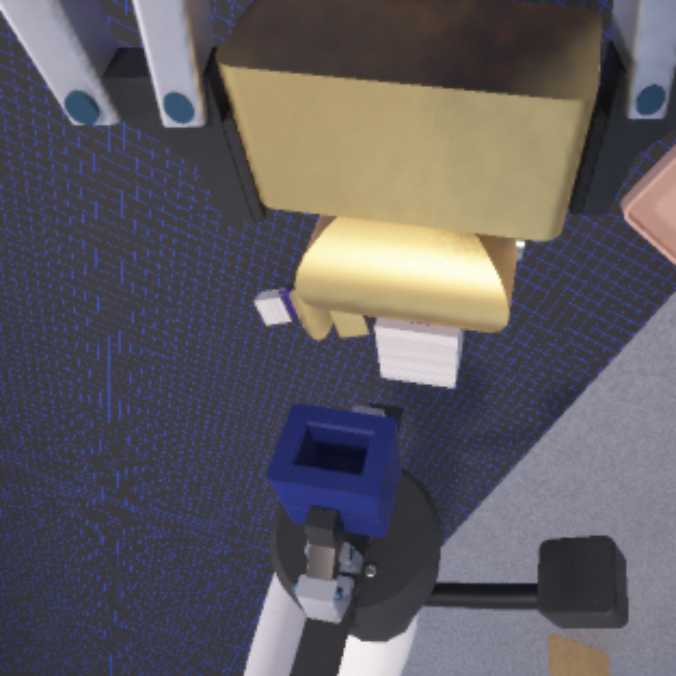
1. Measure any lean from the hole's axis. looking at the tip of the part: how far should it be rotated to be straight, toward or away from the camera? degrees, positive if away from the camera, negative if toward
-2°
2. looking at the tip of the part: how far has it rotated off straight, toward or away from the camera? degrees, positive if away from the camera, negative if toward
+2°
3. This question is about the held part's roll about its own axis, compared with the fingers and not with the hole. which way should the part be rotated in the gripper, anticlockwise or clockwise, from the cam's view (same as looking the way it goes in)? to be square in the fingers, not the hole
anticlockwise
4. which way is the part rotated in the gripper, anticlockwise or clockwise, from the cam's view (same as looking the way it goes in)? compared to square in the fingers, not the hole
clockwise
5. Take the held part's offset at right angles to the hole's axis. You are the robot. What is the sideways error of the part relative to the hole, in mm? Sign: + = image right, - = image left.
+31 mm
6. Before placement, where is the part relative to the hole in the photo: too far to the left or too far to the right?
It's too far to the right.
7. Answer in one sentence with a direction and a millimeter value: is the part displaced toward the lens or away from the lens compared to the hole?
It is displaced 8 mm away from the lens.
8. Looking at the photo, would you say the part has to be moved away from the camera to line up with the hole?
No
